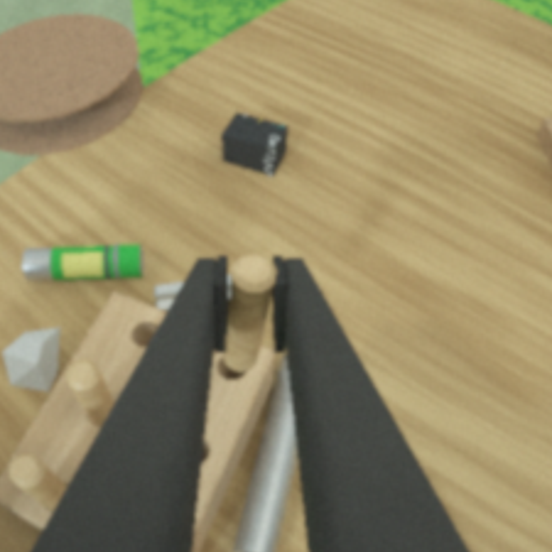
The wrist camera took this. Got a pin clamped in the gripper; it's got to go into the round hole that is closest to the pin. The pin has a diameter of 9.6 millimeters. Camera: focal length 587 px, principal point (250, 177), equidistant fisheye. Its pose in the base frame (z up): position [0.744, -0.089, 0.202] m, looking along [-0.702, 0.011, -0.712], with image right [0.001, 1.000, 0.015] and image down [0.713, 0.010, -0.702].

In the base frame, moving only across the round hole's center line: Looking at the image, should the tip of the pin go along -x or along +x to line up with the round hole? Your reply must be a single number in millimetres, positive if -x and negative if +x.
+9.2

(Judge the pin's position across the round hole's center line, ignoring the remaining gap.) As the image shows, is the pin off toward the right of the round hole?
Yes

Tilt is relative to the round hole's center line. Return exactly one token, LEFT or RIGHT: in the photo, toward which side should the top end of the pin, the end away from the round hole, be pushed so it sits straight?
LEFT

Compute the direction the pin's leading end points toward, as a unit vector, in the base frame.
[-0.06, -0.06, -1.00]

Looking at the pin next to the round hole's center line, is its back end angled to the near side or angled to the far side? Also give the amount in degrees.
4 deg to the near side

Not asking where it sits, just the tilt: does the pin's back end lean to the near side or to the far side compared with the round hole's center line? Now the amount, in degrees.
4 deg to the near side

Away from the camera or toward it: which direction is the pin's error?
Toward the camera.

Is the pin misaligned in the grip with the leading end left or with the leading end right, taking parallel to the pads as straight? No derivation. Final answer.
left

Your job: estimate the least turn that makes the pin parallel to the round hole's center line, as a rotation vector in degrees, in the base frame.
[4, -4, 0]

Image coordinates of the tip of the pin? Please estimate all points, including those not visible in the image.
(240, 357)

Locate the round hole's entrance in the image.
(232, 366)

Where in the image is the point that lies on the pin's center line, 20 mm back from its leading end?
(245, 325)

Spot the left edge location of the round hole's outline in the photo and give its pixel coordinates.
(216, 366)

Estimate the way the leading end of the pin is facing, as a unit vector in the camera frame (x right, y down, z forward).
[-0.08, 0.65, 0.75]

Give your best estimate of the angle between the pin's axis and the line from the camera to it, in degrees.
24

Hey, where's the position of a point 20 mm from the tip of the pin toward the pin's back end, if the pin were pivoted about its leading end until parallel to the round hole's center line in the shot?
(240, 321)

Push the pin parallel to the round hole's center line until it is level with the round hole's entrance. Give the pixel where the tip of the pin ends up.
(240, 392)
